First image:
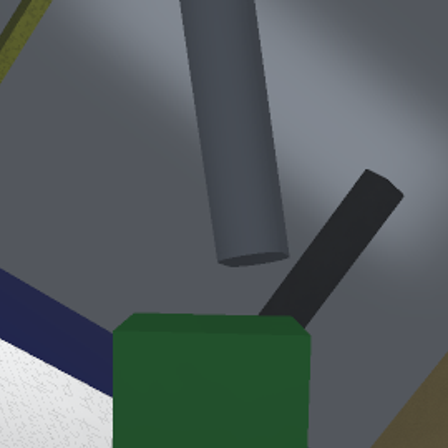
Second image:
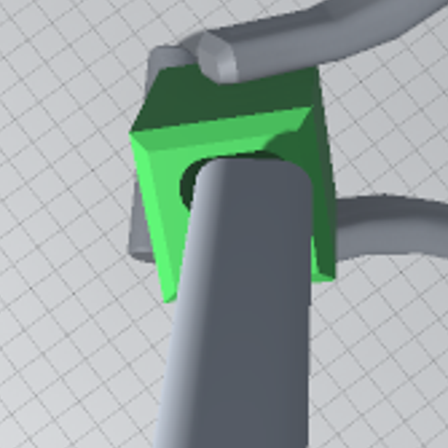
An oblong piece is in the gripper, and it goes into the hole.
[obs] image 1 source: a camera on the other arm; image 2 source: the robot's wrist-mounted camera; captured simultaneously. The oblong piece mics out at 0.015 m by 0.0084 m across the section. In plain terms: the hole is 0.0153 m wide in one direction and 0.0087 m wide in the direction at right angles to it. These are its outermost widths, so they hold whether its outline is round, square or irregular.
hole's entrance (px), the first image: (242, 316)
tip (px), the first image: (254, 259)
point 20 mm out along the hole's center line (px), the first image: (245, 163)
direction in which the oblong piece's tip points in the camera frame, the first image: [0.14, 0.98, 0.11]
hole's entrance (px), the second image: (236, 186)
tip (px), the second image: (253, 189)
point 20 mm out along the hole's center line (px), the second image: (226, 235)
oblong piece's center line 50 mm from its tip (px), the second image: (232, 420)
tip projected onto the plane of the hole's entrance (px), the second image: (256, 172)
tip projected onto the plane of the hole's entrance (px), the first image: (253, 316)
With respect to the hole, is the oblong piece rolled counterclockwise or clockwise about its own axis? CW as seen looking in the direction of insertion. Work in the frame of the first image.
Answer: clockwise
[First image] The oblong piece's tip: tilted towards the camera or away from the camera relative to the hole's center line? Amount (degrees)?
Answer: towards, 1°
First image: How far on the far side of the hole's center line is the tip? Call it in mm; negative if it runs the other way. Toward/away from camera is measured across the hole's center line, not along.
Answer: -2.9
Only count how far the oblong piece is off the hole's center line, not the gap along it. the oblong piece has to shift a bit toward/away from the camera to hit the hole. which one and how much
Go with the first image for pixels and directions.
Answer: away, 2.9 mm
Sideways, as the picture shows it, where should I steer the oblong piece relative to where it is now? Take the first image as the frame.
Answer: Further left
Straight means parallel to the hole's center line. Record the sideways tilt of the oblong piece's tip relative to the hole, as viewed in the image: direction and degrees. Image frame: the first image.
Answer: Right, 10°
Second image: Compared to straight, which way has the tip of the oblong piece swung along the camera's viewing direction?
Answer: Toward the camera
